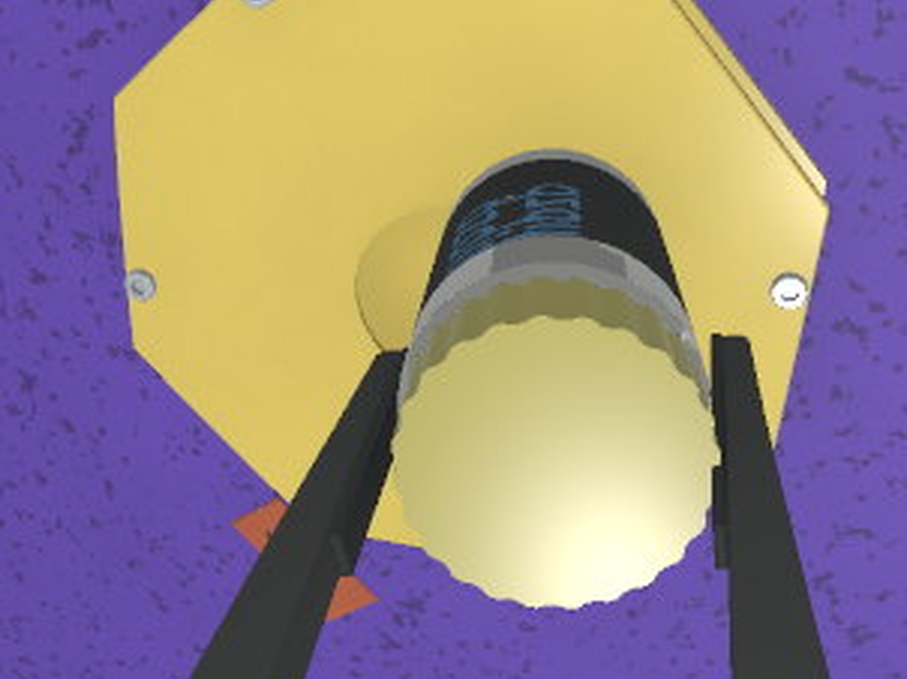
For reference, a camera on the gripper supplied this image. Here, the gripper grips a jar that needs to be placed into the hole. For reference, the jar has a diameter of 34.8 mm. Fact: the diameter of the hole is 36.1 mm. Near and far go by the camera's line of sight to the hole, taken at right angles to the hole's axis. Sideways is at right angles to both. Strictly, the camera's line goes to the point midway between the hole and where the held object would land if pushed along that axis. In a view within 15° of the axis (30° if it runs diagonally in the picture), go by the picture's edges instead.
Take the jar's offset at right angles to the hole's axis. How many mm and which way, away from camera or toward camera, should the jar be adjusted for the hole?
18.6 mm away from the camera.

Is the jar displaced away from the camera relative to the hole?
No

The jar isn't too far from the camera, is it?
No, it isn't.

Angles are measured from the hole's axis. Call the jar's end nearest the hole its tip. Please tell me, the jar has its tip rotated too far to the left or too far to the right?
Too far to the left.

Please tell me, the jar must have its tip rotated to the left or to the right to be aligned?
To the right.

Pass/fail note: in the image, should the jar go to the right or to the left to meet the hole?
To the left

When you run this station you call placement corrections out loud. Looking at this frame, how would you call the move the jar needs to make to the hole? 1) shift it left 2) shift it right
1

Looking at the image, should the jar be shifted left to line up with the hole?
Yes

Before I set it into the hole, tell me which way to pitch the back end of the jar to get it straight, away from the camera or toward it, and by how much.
Away from the camera by 14°
